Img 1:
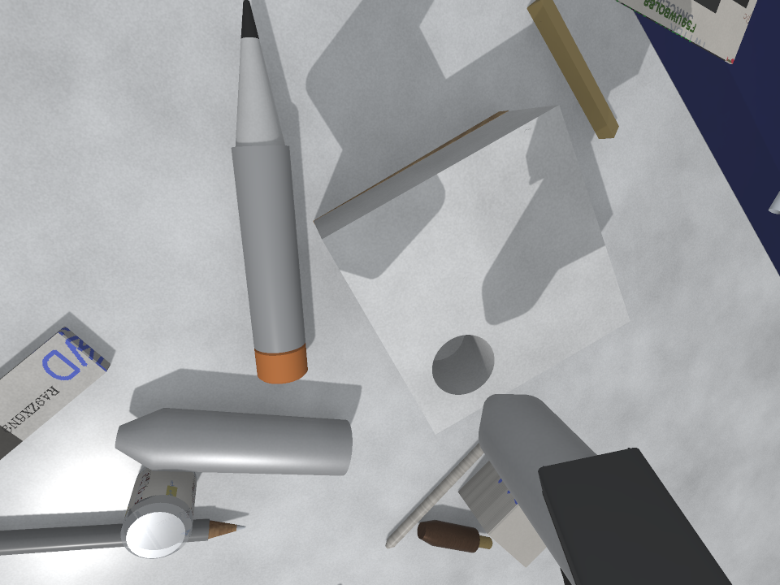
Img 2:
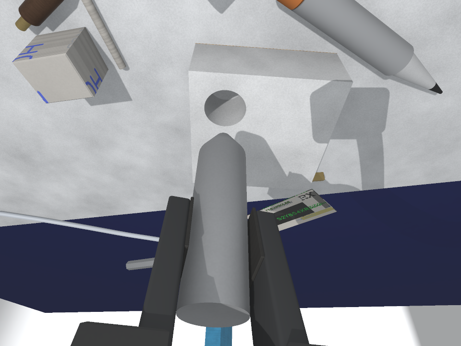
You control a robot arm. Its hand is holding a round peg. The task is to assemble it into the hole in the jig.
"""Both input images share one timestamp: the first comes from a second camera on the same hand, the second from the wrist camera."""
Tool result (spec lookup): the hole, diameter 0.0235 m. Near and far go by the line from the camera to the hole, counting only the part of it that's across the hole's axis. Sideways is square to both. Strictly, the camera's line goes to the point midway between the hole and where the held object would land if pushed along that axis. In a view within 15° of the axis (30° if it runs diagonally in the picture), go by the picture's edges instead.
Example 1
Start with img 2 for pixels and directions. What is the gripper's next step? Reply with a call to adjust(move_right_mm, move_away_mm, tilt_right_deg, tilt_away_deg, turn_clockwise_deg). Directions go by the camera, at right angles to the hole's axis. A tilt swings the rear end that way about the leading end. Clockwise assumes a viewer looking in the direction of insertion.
adjust(0.1, 0.4, 0, 0, 0)
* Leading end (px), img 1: (495, 405)
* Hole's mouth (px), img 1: (463, 365)
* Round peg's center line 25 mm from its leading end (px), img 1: (536, 455)
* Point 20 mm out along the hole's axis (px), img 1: (486, 393)
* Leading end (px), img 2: (223, 138)
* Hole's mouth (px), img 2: (225, 109)
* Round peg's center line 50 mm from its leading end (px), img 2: (218, 223)
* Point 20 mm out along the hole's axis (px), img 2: (223, 130)
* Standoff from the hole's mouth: 26.9 mm
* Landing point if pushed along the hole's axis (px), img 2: (224, 108)
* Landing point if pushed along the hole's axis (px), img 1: (462, 366)
